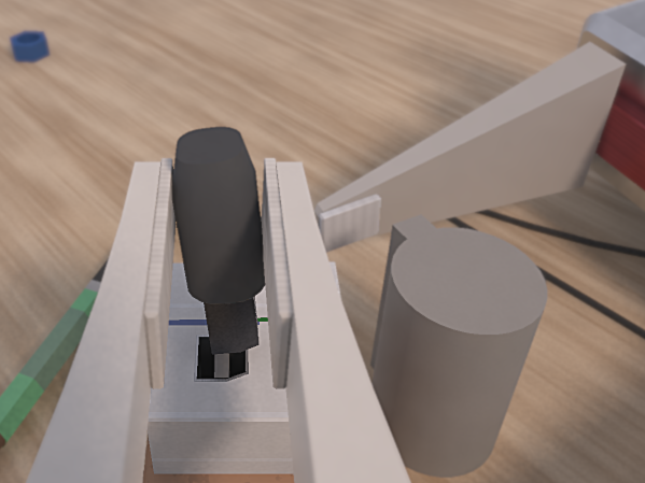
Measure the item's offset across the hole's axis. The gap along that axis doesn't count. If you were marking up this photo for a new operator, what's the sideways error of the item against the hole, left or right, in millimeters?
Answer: Right, 2.3 mm

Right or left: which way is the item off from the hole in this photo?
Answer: It's off to the right.

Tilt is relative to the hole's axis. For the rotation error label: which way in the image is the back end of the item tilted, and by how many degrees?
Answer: Left, 5°

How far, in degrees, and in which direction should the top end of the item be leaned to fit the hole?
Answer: 5° to the right

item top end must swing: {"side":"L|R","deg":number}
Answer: {"side":"R","deg":5}

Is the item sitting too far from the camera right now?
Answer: Yes

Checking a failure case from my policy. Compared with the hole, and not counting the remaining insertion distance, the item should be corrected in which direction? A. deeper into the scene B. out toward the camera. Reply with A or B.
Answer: B

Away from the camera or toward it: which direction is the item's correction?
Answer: Toward the camera.

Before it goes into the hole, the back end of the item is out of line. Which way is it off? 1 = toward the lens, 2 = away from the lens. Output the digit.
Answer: 2

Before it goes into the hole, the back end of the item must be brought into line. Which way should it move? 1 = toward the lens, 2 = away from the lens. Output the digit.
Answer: 1

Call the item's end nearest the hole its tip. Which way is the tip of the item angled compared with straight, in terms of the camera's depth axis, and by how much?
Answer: Toward the camera, 7°
